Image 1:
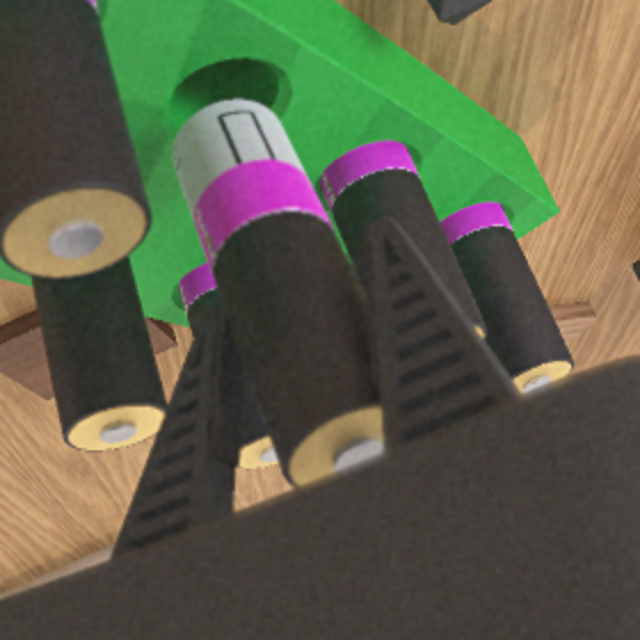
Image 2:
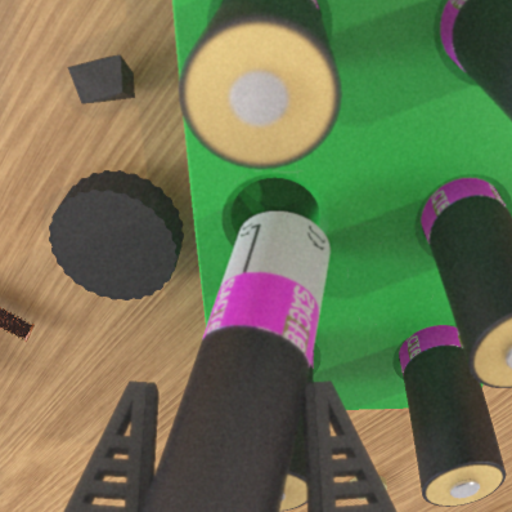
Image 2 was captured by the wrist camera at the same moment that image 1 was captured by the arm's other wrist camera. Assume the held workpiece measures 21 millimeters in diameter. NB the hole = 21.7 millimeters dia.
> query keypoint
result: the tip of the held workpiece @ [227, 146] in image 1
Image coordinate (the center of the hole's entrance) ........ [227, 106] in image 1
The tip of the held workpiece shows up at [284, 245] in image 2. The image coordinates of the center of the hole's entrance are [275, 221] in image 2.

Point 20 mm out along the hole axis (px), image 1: [256, 188]
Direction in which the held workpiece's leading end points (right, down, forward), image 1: [-0.27, -0.71, 0.65]
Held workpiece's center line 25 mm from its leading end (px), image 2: [261, 334]
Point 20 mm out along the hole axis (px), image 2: [272, 273]
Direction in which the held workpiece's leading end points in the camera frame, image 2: [0.24, -0.64, 0.73]
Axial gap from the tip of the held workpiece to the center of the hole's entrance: 8.7 mm
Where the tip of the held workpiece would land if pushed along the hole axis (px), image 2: [284, 224]
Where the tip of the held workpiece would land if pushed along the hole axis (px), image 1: [215, 111]

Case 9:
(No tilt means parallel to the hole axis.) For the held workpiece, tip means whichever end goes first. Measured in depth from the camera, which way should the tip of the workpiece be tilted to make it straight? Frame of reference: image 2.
Away from the camera

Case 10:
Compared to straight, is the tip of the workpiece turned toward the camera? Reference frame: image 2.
Yes

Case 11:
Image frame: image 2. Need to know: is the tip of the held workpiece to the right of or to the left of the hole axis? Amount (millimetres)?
Right, 2.3 mm

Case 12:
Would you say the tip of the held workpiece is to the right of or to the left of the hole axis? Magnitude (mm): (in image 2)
Right, 2.3 mm

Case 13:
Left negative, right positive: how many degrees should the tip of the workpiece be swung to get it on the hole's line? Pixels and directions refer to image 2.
-8.9°

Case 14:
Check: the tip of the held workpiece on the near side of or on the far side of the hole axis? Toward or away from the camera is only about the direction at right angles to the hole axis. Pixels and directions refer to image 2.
Far side

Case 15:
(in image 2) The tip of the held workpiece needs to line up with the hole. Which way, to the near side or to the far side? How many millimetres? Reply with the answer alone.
Near side, 0.8 mm

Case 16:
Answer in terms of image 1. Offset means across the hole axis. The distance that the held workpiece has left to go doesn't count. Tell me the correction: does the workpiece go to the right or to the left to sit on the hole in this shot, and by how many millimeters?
To the right, 2.3 millimeters

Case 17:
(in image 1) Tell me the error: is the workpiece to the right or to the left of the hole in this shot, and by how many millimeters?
To the left, 2.3 millimeters
